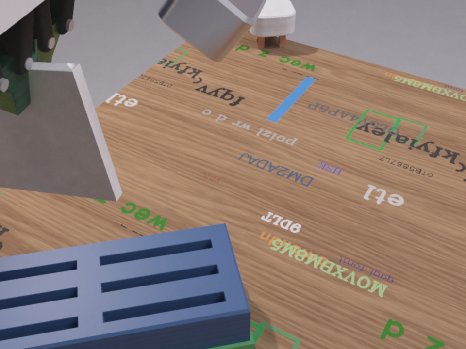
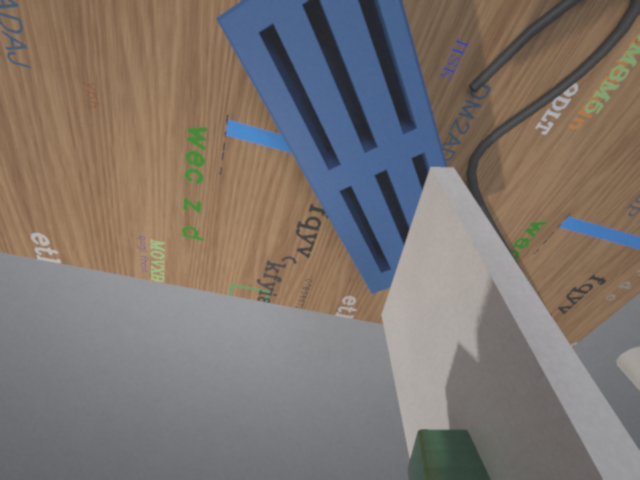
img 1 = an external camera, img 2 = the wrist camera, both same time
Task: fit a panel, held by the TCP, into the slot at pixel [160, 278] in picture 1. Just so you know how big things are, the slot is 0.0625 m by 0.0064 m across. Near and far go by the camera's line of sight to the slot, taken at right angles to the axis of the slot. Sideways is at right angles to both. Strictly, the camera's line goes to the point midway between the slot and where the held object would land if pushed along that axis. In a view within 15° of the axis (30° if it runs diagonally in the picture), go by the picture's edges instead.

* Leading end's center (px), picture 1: (58, 190)
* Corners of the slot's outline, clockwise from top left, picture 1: (101, 283), (216, 264), (219, 273), (101, 292)
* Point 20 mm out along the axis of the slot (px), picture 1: (157, 253)
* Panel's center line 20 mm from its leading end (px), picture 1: (44, 155)
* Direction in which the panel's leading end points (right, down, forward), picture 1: [0.13, 0.77, 0.63]
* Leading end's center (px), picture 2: (409, 256)
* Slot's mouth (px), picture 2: (344, 84)
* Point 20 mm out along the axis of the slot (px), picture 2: (349, 94)
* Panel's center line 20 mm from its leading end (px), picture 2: (427, 312)
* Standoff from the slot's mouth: 69.4 mm
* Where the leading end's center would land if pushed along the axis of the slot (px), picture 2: (373, 168)
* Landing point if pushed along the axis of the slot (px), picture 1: (84, 287)
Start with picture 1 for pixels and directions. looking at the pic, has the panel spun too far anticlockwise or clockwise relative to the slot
clockwise
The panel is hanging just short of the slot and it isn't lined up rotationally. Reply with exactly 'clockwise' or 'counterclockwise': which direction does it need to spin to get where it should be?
counterclockwise
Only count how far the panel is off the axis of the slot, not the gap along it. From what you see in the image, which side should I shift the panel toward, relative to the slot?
The right
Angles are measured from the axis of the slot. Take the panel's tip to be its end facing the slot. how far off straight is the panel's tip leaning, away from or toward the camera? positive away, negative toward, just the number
-4°
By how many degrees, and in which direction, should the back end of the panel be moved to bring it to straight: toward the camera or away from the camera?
4°, toward the camera
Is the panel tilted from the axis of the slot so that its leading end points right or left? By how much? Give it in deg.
7° right
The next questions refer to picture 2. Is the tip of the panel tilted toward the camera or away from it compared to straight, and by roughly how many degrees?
Toward the camera, 7°
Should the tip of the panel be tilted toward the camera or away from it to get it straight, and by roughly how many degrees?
Away from the camera, 7°
